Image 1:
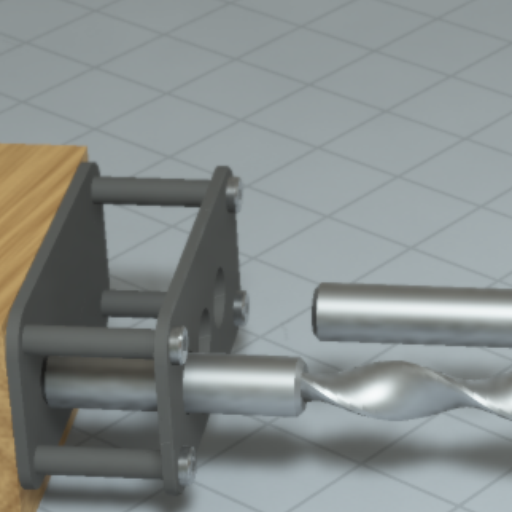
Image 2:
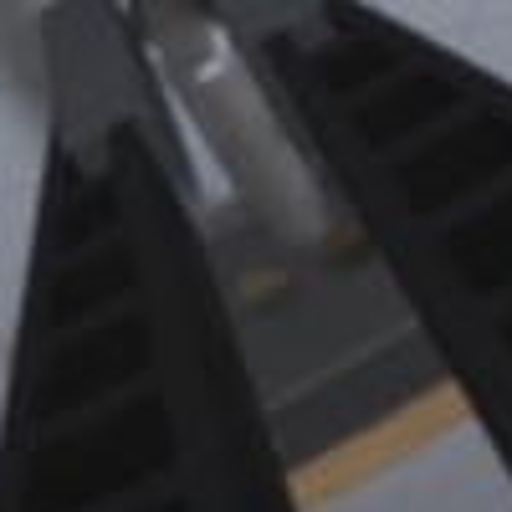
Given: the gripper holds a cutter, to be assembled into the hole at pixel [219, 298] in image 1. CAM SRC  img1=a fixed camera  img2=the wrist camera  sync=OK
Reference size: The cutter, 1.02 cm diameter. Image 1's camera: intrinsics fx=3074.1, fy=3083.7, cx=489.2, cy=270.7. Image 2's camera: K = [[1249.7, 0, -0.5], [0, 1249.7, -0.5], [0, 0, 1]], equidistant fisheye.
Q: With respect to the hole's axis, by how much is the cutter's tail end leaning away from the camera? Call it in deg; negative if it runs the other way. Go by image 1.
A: 0

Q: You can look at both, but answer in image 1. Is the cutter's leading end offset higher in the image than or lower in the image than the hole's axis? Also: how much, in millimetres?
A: 2 mm lower

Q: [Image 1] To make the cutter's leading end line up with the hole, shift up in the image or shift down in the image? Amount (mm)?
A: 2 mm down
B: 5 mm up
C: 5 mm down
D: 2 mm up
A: D

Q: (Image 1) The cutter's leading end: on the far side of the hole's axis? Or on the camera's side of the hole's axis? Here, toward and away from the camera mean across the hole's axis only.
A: Camera's side
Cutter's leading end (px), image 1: (315, 311)
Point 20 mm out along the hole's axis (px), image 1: (331, 302)
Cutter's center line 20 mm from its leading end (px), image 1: (429, 315)
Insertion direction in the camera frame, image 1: [-1.00, -0.03, 0.09]
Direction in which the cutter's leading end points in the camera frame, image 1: [-1.00, -0.03, 0.09]
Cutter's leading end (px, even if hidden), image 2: (296, 221)
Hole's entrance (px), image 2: (268, 291)
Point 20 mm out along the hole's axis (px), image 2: (228, 233)
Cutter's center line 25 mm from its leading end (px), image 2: (243, 131)
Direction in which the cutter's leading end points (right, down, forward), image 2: [0.47, 0.62, 0.63]
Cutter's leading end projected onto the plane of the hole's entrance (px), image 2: (329, 277)
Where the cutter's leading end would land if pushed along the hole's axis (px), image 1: (208, 307)

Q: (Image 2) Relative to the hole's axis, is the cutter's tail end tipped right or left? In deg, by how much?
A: 0°

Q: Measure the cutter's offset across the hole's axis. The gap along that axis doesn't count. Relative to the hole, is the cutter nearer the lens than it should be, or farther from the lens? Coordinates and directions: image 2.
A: Nearer

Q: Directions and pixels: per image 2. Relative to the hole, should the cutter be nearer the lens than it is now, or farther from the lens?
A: Farther
